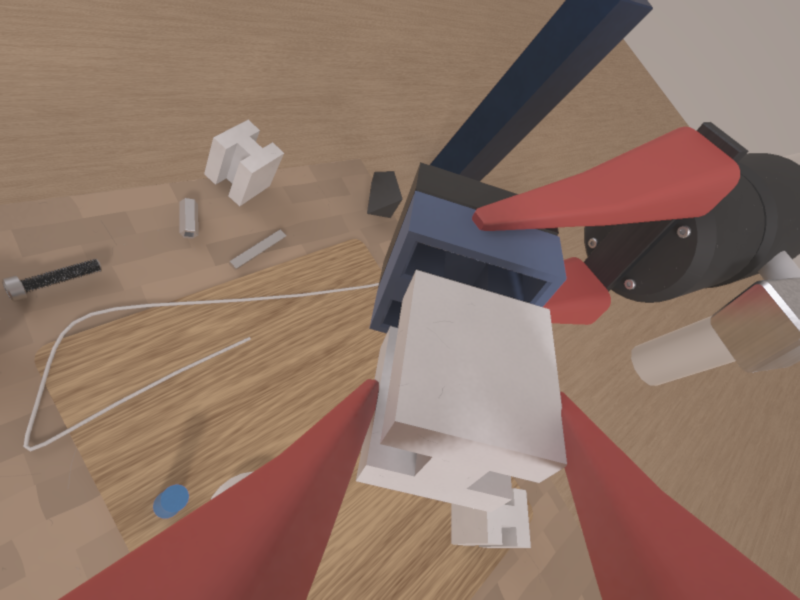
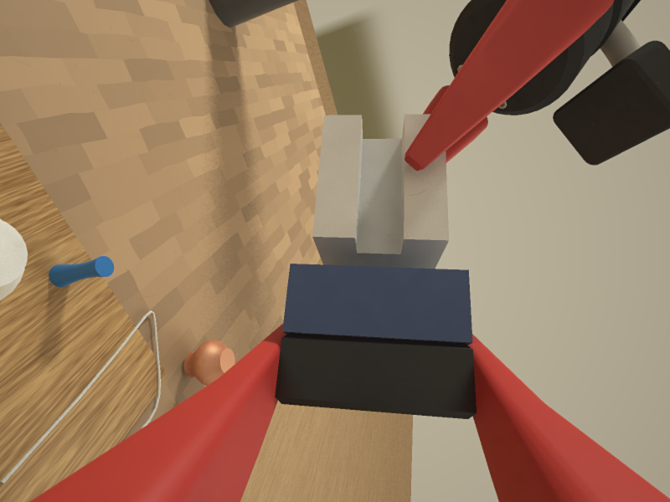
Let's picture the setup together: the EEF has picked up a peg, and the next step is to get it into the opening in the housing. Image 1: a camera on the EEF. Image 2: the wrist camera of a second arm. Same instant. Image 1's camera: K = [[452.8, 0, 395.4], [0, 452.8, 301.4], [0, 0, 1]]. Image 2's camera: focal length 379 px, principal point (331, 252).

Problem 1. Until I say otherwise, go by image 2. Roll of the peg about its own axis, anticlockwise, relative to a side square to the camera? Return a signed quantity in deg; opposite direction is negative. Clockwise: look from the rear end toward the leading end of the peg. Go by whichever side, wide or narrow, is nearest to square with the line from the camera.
+0.2
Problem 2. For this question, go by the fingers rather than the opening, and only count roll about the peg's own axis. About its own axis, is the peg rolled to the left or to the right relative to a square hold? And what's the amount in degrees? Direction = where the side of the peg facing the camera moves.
left, 20.9°
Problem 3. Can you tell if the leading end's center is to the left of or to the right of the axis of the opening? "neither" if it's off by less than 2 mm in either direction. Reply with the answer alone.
neither
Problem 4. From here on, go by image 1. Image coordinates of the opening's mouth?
(457, 306)
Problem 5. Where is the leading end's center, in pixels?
(457, 330)
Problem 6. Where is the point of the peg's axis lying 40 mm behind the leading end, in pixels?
(451, 452)
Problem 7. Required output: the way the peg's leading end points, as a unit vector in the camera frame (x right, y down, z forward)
[0.13, -0.75, 0.65]
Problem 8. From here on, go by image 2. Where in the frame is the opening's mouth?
(376, 289)
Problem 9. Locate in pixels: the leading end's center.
(378, 260)
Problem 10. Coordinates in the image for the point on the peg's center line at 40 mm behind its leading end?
(381, 162)
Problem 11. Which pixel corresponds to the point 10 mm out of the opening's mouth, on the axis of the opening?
(377, 261)
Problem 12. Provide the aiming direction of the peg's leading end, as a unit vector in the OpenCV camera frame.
[-0.07, 0.94, -0.34]
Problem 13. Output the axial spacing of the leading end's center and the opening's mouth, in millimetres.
10.3 mm
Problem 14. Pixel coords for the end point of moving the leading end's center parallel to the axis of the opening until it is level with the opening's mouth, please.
(377, 289)
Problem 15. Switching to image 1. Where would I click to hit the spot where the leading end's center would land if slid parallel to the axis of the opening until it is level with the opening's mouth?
(458, 305)
